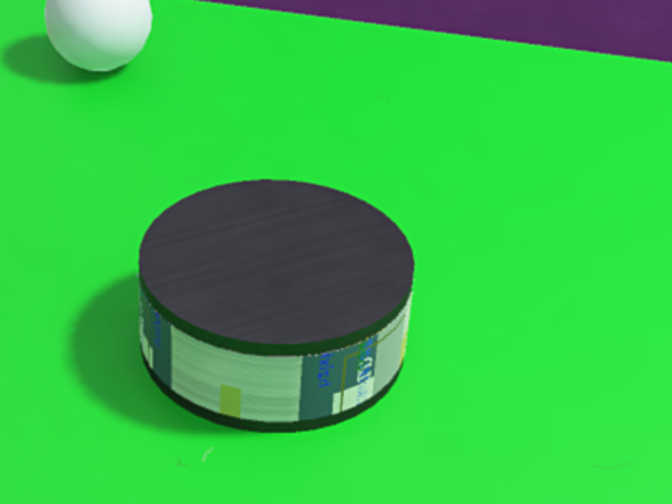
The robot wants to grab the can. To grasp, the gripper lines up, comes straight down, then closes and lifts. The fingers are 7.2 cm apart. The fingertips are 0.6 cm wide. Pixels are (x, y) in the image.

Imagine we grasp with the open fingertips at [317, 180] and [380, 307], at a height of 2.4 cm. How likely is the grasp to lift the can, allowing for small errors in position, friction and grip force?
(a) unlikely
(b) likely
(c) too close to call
a
